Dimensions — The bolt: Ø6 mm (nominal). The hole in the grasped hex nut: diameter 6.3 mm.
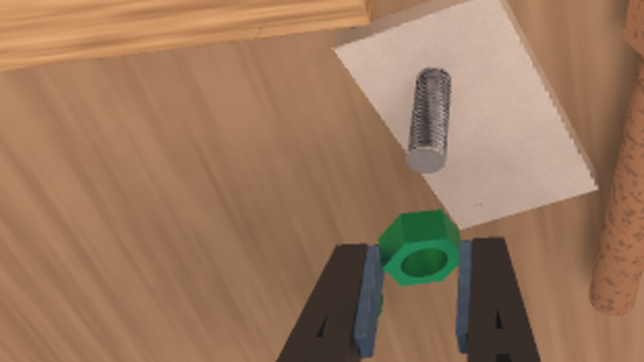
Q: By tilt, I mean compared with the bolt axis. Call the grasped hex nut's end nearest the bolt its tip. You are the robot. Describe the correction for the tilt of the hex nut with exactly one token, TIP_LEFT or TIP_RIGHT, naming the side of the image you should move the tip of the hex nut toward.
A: TIP_RIGHT
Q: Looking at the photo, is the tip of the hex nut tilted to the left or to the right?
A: To the left.
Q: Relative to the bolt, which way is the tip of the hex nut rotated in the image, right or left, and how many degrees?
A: Left, 13 degrees
